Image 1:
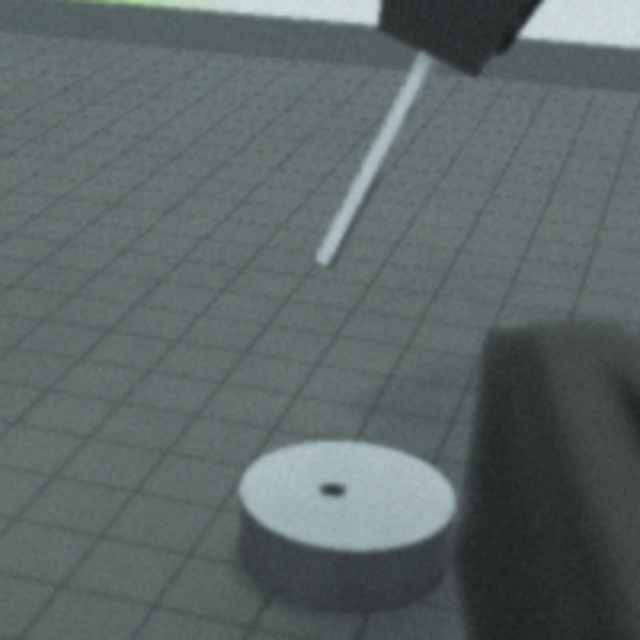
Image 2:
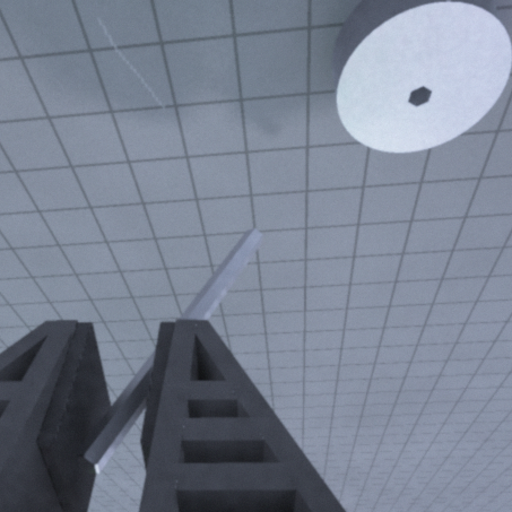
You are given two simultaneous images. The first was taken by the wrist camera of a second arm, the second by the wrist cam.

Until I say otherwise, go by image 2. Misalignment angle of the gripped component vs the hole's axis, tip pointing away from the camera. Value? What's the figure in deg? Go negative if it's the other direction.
24
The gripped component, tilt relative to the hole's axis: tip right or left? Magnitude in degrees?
right, 17 degrees
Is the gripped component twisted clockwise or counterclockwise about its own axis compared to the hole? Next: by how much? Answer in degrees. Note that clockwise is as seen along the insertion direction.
0 degrees
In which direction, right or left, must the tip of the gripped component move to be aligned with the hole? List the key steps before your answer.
Tip at (254, 236), hole at (419, 96)
Gap along the axis ≈ 18.3 mm
Pushed straight in, it lands at (252, 157)
Its miss has a component of 173.6 px left
Scale that way ≈ 6.05 px/mm
Offset = 173.6 / 6.05 = 28.7 mm
Answer: right
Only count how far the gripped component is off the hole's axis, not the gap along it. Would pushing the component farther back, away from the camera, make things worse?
Yes
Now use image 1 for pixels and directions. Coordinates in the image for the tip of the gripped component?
(323, 265)
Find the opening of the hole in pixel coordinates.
(332, 490)
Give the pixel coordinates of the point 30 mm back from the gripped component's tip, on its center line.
(427, 63)
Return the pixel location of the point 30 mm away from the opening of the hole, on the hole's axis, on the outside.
(346, 262)
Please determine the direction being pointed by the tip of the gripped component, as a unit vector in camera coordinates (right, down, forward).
[-0.44, 0.88, 0.17]
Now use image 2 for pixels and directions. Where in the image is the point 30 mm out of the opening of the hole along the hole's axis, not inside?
(459, 242)
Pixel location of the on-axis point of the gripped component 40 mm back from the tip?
(127, 408)
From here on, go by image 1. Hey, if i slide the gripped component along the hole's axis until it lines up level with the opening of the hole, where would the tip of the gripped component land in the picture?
(316, 386)
